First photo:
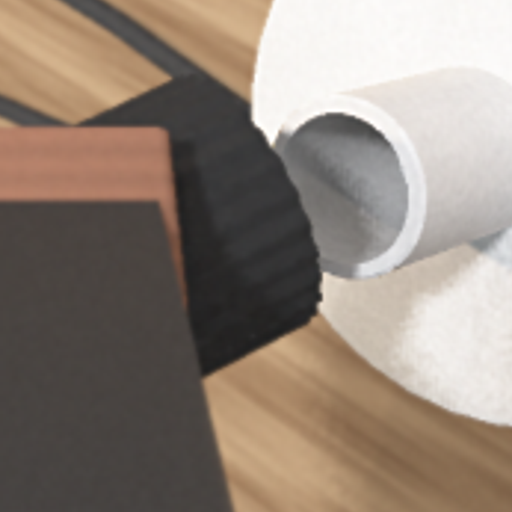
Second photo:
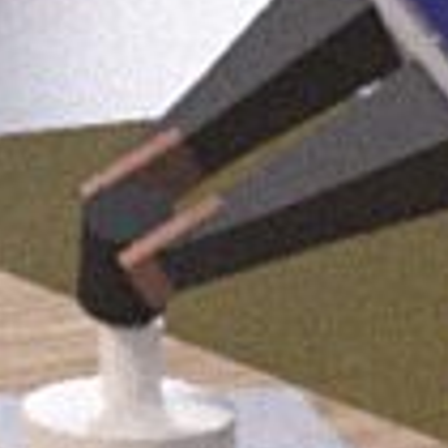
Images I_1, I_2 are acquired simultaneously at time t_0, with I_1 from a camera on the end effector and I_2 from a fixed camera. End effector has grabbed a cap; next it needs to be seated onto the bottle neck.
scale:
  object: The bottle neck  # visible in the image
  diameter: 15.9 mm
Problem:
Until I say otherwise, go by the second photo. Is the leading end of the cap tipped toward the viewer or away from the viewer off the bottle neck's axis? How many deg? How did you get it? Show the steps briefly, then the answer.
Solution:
If it were straight, the cap would be seen about 76° from end-on
It's seen about 47° from end-on
Its rear end leans 76 - 47 = 29° toward the viewer, so its leading end points away from the viewer
Answer: 29° away
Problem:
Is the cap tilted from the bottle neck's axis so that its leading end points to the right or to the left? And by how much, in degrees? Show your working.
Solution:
Leading end at (122, 296)
20 mm back along its center line: (127, 237)
If it were straight, that would be at (124, 219)
The difference has a component of 3.2 px to the right
At about 4.01 px/mm, that's 3.2 / 4.01 = 0.8 mm
Its rear end leans asin(0.8 / 20) = 2° that way, so its leading end points to the left
Answer: 2° left
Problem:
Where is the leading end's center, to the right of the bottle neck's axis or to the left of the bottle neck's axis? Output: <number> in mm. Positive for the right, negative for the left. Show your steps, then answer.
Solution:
Leading end at (122, 296), bottle neck at (132, 320)
Gap along the axis ≈ 7.4 mm
Pushed straight on, it lands at (121, 324)
Its miss has a component of 10.2 px to the left
Scale that way ≈ 3.93 px/mm
Offset = 10.2 / 3.93 = 2.6 mm
Answer: -2.6
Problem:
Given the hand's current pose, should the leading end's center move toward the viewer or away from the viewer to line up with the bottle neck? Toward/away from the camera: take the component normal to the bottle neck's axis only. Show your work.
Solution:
The second photo: leading end at (122, 296), bottle neck at (132, 320)
The first photo: leading end at (239, 200), bottle neck at (341, 188)
Let g be the gap along the axis, d the offset away from the second photo's camera, and s the offset to the right in the second photo
s ≈ -2.6 mm
In the second photo it looks 6.1 mm out along the axis: 0.97 g + 0.25 d = 6.1
In the first photo it looks 8.2 mm out along the axis: 0.6 g - 0.78 d - 0.19 s = 8.2
Solving: g = 7.4 mm, d = -4.2 mm
Answer: away
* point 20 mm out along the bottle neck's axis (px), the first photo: (186, 235)
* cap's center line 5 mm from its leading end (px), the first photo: (188, 225)
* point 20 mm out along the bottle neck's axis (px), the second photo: (134, 244)
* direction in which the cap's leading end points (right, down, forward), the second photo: [0.01, 0.70, 0.71]
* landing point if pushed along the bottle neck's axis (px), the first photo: (293, 185)
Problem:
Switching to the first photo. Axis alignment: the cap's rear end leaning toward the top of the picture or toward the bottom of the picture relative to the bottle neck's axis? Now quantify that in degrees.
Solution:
9° down
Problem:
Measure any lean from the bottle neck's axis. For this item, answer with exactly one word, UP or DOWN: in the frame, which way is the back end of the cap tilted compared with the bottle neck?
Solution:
DOWN
